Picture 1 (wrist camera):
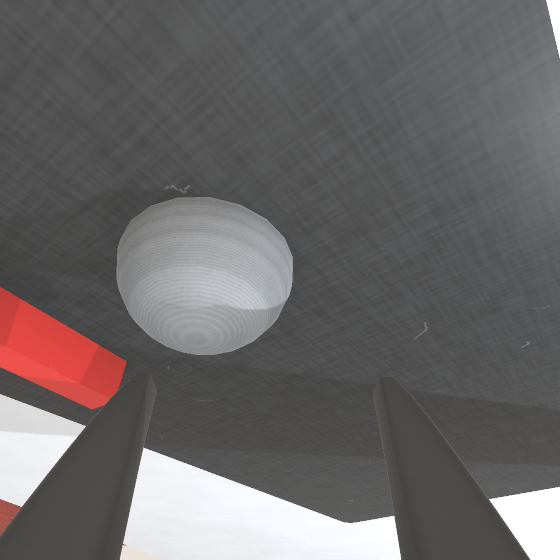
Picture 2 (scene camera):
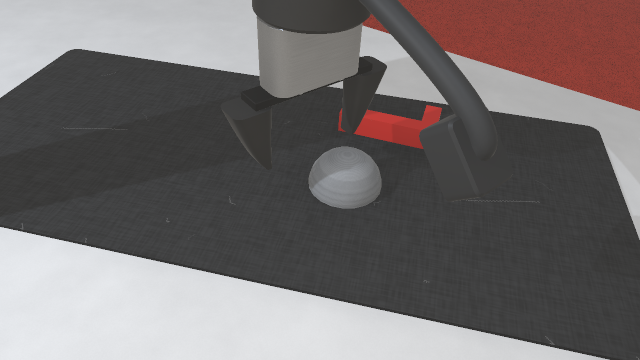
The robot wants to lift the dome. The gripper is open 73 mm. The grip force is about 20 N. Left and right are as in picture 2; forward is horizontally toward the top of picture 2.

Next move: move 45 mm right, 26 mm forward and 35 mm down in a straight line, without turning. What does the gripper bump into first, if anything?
The dome
